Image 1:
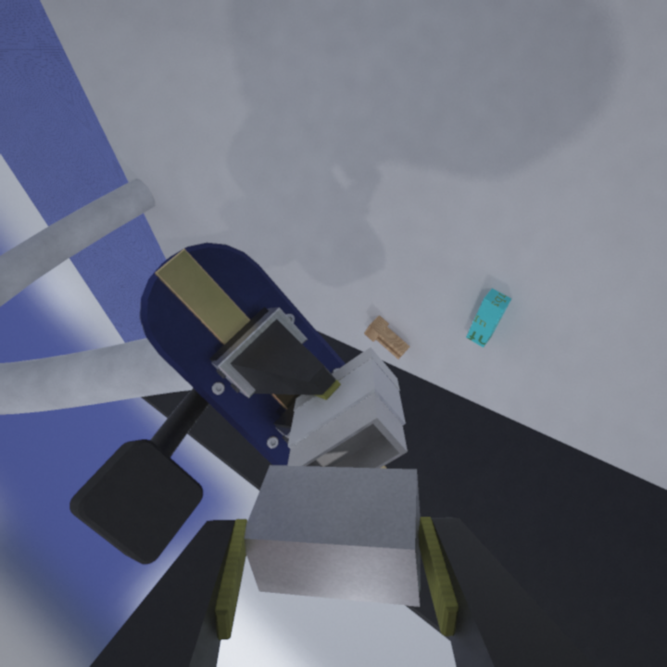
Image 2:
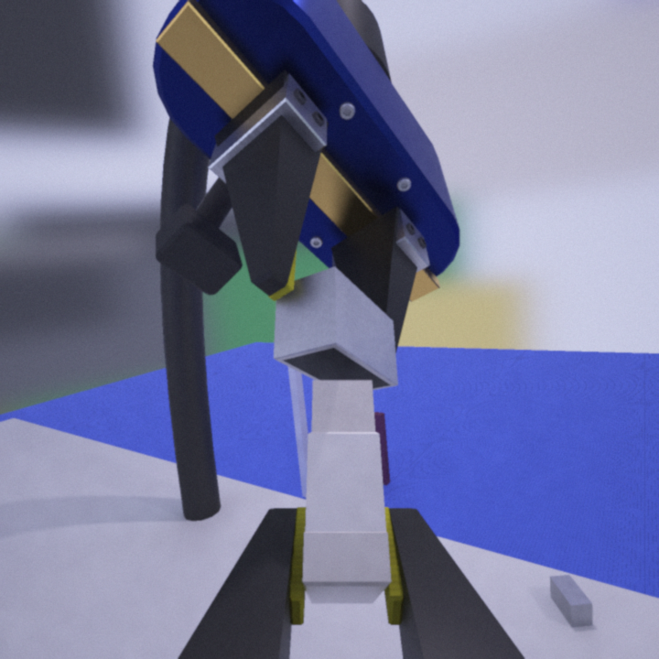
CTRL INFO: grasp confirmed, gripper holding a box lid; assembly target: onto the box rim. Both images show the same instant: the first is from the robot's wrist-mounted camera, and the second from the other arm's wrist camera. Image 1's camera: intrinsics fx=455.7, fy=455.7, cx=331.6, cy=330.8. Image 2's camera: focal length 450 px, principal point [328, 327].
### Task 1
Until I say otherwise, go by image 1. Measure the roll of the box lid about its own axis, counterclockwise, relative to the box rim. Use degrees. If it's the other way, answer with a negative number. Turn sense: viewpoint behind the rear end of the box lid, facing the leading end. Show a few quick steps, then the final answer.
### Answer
Across its leading end, its midline runs from [277, 490] to [418, 496]
Matched to the box rim, that would run from [293, 515] to [405, 467]
So it's rolled about 31° clockwise
So: -31
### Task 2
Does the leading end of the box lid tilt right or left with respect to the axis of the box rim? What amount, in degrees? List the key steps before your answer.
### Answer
Leading end at [345, 493]
10 mm back along its center line: [338, 530]
If it were straight, that would be at [345, 527]
The difference has a component of 6.9 px left
At about 4.76 px/mm, that's 6.9 / 4.76 = 1.4 mm
Its rear end leans asin(1.4 / 10) = 8° that way, so its leading end points right
So: 8° right
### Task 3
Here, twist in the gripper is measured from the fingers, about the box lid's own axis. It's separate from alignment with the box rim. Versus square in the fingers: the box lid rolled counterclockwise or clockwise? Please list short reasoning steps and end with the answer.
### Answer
Across its leading end, its midline runs from [277, 490] to [418, 496]
Square in the fingers, that would run from [276, 482] to [418, 504]
So it's rolled about 9° counterclockwise
So: Counterclockwise
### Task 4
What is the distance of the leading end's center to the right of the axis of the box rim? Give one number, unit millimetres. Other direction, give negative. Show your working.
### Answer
Leading end at [345, 493], box rim at [345, 464]
Gap along the axis ≈ 10.0 mm
Pushed straight on, it lands at [345, 464]
Its miss has a component of 0.4 px right
Scale that way ≈ 4.0 px/mm
Offset = 0.4 / 4.0 = 0.1 mm
So: 0.1
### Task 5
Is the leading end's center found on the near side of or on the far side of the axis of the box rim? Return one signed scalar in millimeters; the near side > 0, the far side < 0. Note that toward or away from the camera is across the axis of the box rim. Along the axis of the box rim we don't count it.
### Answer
-0.1
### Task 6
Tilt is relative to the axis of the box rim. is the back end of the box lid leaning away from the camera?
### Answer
yes
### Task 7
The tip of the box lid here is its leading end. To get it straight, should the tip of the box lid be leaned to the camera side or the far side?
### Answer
Lean it 6° to the far side.
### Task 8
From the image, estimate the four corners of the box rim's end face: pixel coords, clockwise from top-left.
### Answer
[285, 475], [377, 417], [407, 451], [316, 506]
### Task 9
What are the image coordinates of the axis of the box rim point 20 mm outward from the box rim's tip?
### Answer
[344, 526]
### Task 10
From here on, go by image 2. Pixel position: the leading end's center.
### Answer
[340, 373]
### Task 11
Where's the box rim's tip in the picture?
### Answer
[340, 410]
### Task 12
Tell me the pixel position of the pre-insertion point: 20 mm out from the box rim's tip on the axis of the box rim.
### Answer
[339, 340]
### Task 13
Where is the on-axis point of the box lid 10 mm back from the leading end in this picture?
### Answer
[339, 337]
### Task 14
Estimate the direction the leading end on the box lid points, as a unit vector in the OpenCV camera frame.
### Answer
[0.01, 0.90, -0.44]
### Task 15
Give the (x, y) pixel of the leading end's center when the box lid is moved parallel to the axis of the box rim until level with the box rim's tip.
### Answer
[341, 410]
